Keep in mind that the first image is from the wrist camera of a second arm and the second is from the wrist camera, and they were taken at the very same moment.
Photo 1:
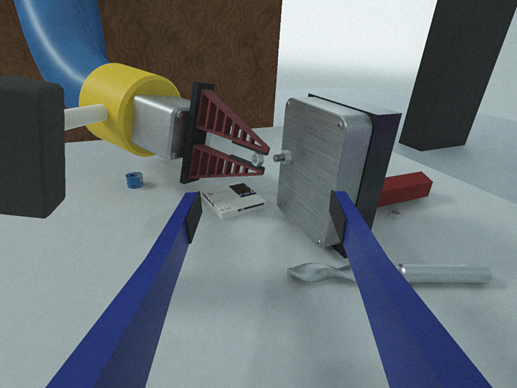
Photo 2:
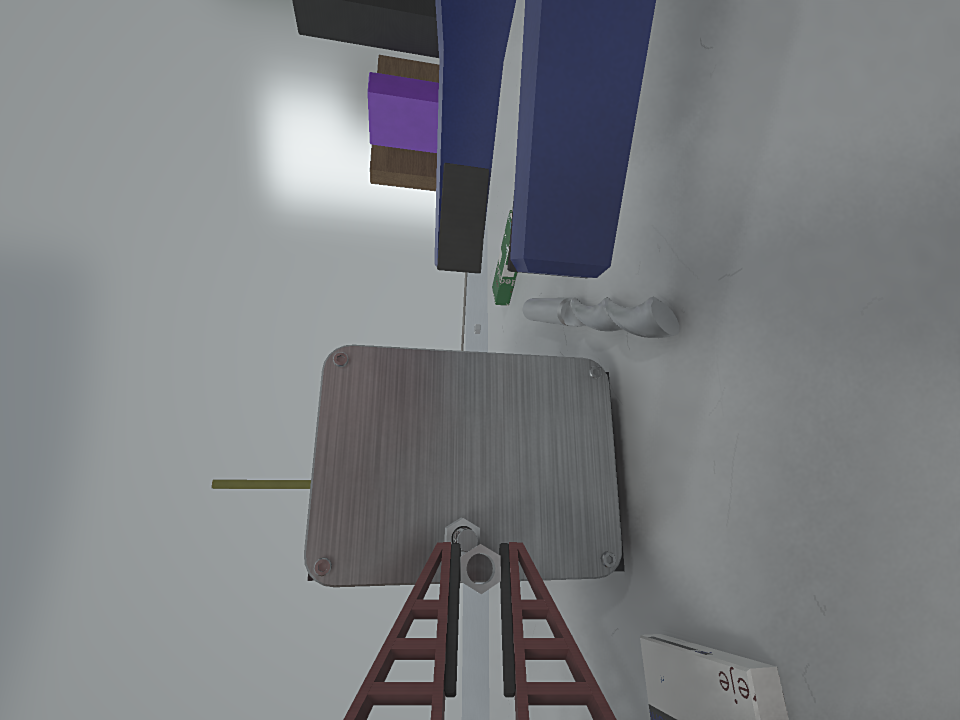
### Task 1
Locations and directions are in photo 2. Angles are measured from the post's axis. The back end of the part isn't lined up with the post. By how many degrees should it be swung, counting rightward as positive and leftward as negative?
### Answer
+5°

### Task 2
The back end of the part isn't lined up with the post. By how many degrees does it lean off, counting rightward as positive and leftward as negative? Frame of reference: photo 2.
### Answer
-5°

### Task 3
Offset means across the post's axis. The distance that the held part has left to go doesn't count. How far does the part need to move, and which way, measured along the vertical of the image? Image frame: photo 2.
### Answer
6 mm toward the top

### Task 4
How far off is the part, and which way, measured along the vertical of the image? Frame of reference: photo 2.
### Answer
6 mm toward the bottom

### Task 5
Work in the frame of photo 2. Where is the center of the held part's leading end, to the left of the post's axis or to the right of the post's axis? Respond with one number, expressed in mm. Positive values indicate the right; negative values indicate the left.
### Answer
1

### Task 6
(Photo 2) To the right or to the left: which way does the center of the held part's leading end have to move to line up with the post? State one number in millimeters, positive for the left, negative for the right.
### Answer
1

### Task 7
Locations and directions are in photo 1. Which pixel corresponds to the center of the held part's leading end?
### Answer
x=260, y=159

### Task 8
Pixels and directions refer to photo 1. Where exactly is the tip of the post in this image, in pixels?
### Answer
x=274, y=158

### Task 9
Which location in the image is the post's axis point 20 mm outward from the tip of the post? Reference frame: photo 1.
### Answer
x=250, y=161

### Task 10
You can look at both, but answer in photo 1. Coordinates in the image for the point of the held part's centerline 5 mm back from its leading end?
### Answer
x=255, y=159

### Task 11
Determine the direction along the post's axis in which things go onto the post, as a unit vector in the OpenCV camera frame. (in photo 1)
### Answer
[0.90, -0.16, 0.41]

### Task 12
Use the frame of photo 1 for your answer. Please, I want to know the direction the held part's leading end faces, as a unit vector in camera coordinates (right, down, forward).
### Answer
[0.83, -0.13, 0.55]

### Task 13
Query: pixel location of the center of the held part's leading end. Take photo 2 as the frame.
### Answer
x=479, y=568

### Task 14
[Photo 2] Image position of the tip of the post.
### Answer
x=467, y=540

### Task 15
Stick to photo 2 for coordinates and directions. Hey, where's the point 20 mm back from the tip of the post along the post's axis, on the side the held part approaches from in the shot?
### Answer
x=481, y=548

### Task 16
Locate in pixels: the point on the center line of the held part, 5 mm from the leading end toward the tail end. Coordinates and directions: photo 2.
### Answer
x=480, y=568

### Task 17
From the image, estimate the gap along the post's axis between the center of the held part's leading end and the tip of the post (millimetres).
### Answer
9

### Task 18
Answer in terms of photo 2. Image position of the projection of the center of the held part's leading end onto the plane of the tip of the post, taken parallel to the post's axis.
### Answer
x=472, y=563

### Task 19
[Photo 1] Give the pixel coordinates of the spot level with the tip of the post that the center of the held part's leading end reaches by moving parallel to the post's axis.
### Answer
x=271, y=157
